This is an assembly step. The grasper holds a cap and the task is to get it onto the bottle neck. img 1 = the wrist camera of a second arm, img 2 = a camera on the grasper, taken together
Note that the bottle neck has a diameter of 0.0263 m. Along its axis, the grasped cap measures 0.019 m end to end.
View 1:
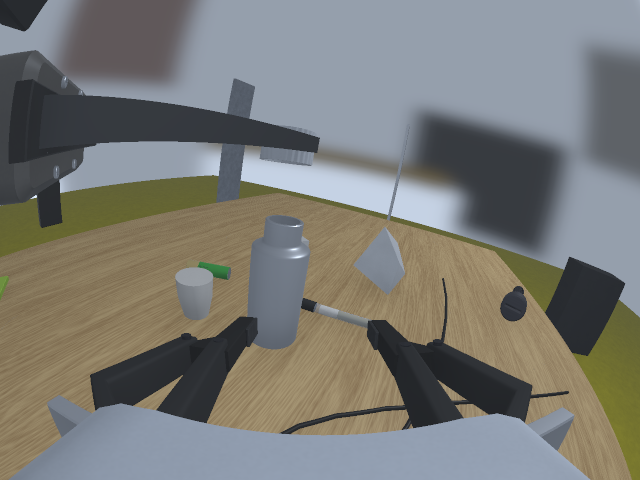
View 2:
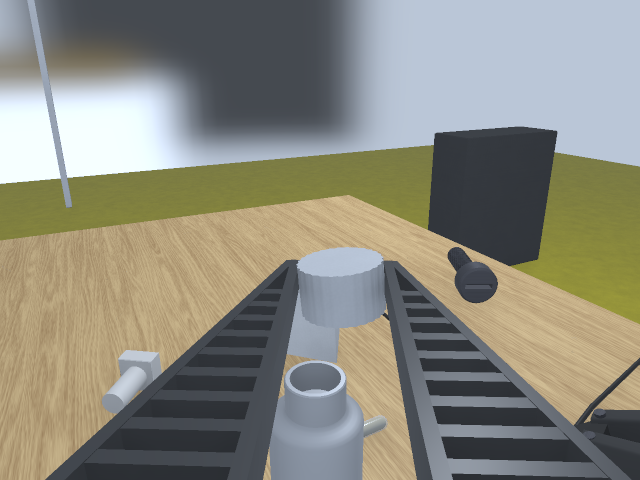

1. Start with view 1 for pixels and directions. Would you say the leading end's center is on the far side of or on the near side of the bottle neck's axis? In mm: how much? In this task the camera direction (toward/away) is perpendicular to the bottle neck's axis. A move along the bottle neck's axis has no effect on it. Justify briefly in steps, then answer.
View 1: leading end at (285, 162), bottle neck at (284, 220)
View 2: leading end at (343, 308), bottle neck at (315, 377)
Let g be the gap along the axis, d the offset away from view 1's camera, and s the offset to the right in view 1
s ≈ -4.7 mm
In view 1 it looks 33.5 mm out along the axis: 0.97 g + 0.26 d = 33.5
In view 2 it looks 10.7 mm across the axis (right is positive): -0.8 d + 0.6 s = 10.7
Solving: g = 39.1 mm, d = -16.9 mm
So: near side, 16.9 mm
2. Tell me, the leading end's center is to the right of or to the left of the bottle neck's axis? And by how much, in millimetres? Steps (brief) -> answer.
Leading end at (285, 162), bottle neck at (284, 220)
Gap along the axis ≈ 39.2 mm
Pushed straight on, it lands at (276, 226)
Its miss has a component of 7.3 px left
Scale that way ≈ 1.55 px/mm
Offset = 7.3 / 1.55 = 4.7 mm
So: left, 4.7 mm
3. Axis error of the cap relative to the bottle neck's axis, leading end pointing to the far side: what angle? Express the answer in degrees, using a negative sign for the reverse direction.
-6
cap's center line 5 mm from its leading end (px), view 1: (287, 153)
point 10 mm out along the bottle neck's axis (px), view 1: (286, 205)
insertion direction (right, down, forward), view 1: [-0.17, 0.93, 0.31]
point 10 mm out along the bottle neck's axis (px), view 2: (315, 356)
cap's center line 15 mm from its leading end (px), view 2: (340, 270)
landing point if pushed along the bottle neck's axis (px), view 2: (343, 398)
